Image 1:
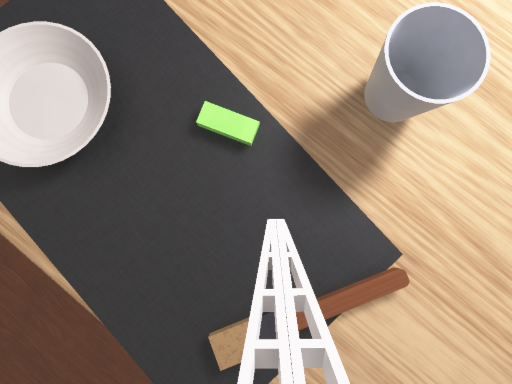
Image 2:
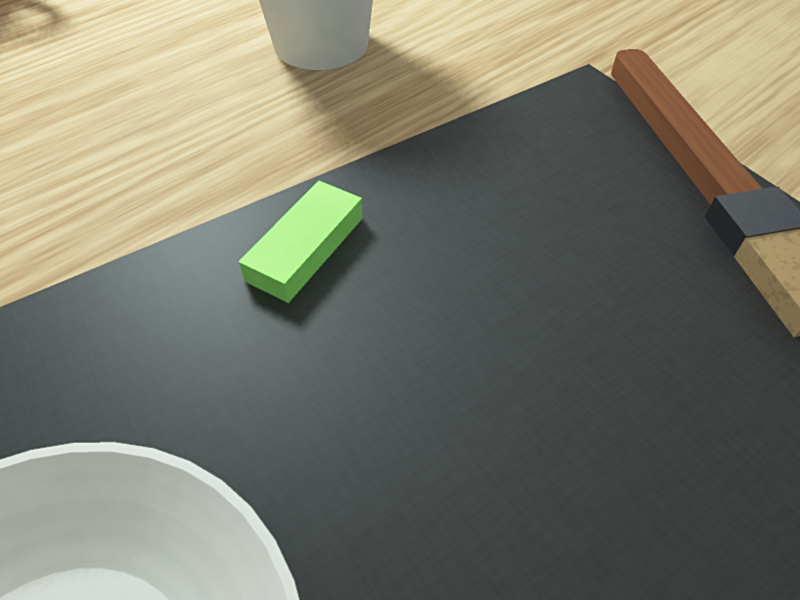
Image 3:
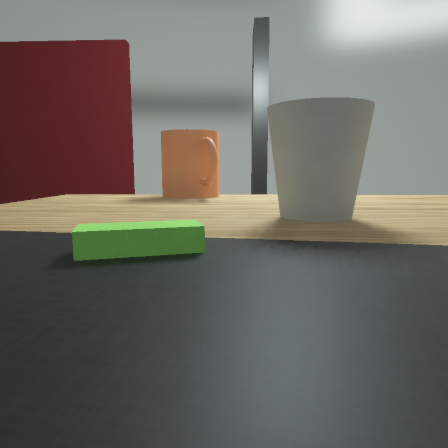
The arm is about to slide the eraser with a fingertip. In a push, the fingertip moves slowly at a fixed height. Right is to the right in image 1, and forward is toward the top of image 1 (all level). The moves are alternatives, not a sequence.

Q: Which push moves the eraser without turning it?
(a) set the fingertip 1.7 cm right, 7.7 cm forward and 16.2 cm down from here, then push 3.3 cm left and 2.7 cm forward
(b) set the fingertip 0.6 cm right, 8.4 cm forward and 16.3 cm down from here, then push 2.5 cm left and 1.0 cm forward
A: (b)

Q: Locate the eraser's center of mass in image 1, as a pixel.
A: (228, 123)

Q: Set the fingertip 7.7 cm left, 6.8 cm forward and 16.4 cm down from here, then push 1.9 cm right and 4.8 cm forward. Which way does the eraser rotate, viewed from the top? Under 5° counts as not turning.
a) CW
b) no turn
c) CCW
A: a

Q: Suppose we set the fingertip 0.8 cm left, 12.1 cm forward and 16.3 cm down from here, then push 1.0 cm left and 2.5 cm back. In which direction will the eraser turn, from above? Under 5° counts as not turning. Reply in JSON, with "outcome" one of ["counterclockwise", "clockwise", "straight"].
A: {"outcome": "clockwise"}

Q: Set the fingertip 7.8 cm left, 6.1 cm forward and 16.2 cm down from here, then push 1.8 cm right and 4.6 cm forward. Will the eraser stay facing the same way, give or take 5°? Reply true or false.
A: false

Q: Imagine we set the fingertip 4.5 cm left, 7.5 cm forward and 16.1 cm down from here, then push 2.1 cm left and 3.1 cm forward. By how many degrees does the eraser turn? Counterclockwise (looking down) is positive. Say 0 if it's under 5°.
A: -14

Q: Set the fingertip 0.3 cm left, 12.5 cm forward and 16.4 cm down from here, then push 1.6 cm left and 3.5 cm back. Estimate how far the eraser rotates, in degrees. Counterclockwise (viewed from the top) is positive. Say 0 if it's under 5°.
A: -38
